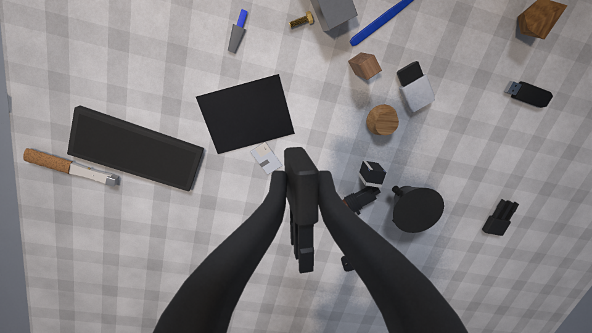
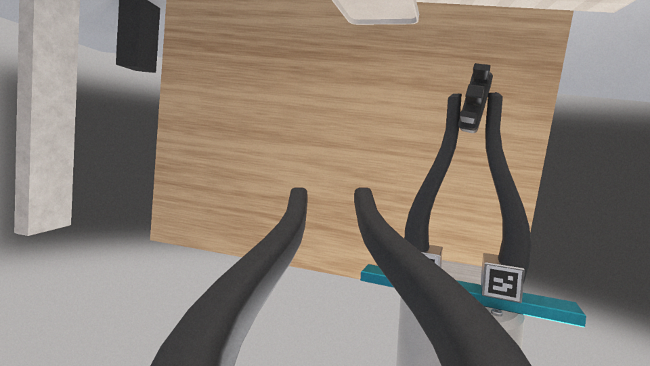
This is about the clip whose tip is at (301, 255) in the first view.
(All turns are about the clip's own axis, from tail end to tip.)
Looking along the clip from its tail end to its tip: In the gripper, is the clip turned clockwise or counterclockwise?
counterclockwise
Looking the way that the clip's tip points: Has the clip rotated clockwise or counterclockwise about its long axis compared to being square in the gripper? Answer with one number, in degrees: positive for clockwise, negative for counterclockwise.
-11.1
